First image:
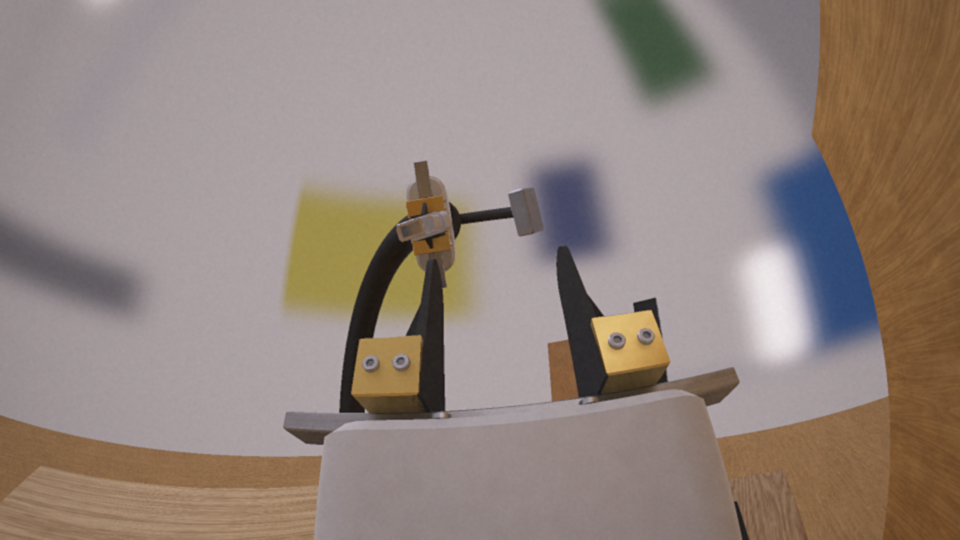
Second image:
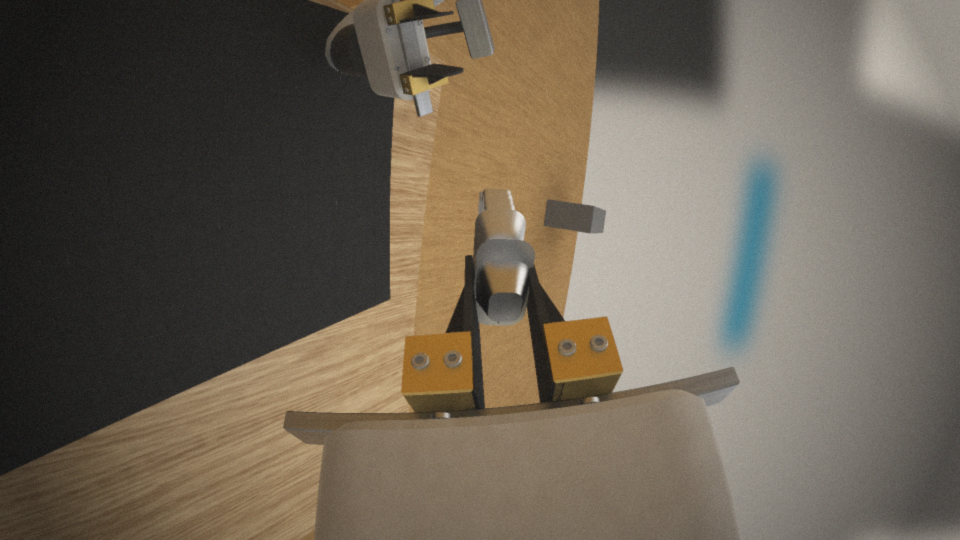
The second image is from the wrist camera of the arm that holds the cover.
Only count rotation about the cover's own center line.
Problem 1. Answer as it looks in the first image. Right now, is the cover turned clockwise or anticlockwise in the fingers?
Anticlockwise
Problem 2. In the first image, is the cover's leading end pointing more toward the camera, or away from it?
Toward
